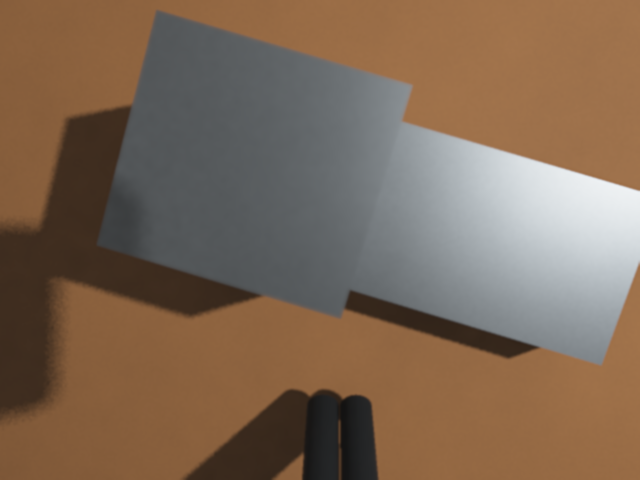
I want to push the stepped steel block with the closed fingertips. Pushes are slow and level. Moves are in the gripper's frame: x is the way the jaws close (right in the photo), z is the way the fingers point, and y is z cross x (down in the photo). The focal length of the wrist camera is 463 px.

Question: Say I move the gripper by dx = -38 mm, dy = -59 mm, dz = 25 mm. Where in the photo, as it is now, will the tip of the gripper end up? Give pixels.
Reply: (161, 126)

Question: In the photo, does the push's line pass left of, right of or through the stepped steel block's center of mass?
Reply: Left of it

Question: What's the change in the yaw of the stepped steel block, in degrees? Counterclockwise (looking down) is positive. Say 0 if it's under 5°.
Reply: -23
